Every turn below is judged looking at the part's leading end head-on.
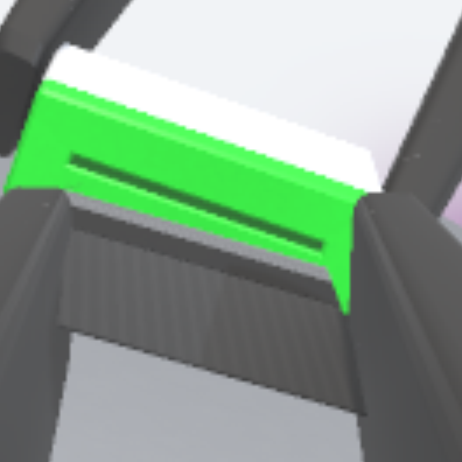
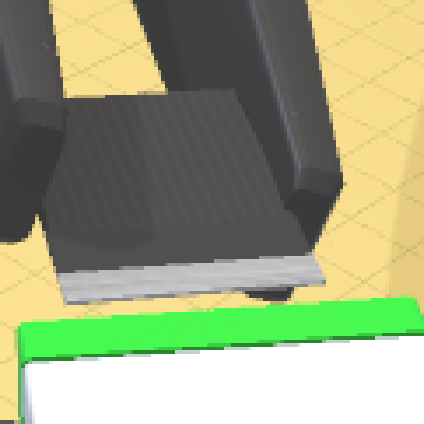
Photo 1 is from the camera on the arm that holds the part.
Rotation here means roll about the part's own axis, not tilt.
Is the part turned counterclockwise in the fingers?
Yes
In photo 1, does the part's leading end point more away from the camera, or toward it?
Away
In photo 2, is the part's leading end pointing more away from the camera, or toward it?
Toward
